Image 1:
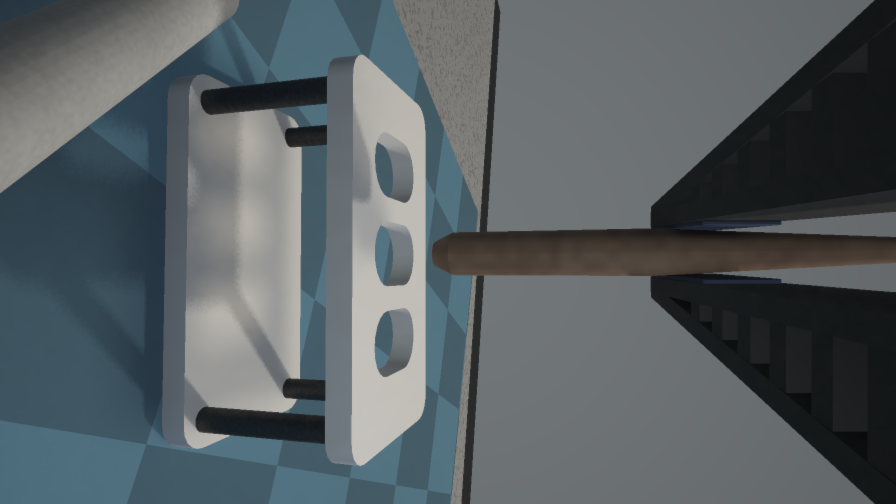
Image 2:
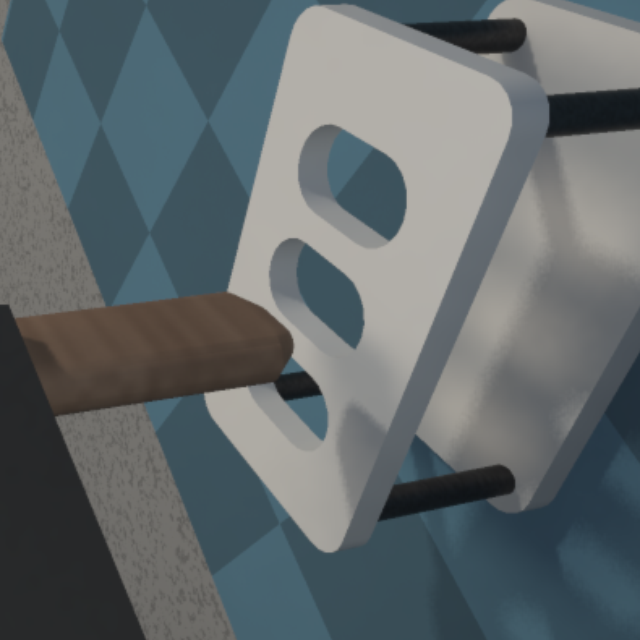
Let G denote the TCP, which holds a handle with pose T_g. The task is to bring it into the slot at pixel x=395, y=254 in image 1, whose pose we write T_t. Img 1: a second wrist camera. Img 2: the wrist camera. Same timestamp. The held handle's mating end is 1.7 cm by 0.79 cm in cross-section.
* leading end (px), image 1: [439, 253]
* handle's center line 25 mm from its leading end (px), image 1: [572, 252]
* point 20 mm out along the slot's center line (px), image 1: [488, 253]
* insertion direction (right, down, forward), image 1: [-0.96, 0.01, 0.27]
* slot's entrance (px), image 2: [313, 296]
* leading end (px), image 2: [271, 332]
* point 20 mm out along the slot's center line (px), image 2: [193, 312]
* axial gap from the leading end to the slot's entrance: 12.0 mm
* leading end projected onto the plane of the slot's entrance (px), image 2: [344, 321]
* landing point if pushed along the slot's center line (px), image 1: [382, 254]
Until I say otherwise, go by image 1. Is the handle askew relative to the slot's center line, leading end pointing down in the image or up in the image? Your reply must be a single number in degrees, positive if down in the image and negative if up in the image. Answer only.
-0.2
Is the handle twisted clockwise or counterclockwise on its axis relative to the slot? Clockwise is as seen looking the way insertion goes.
counterclockwise
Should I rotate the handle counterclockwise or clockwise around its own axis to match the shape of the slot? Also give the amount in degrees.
clockwise, 2.1 degrees
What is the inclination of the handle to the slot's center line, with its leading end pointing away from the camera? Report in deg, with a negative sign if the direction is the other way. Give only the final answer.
0.0
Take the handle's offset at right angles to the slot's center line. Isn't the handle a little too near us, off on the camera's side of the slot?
Yes
